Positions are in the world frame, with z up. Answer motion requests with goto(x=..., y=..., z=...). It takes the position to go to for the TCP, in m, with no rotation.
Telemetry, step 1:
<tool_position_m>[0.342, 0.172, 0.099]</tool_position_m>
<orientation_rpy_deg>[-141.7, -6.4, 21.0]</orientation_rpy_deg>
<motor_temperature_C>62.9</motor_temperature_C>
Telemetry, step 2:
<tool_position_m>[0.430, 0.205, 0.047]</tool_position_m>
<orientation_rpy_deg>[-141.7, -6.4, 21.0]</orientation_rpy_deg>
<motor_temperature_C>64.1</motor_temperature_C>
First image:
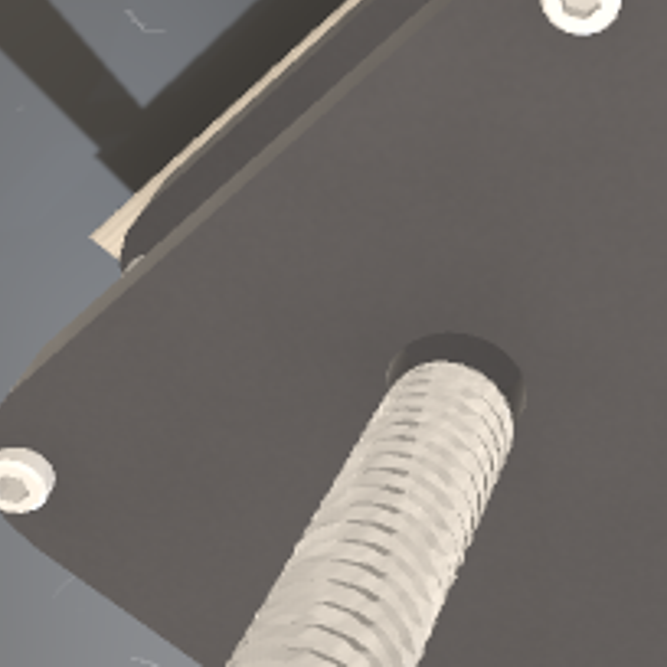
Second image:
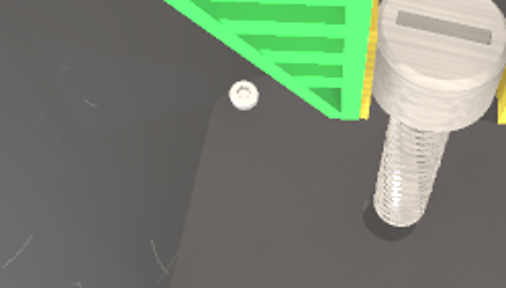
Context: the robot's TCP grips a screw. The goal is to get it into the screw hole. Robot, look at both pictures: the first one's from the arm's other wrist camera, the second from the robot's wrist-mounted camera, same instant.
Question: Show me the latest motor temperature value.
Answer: 64.1 C

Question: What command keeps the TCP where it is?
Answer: goto(x=0.430, y=0.205, z=0.047)
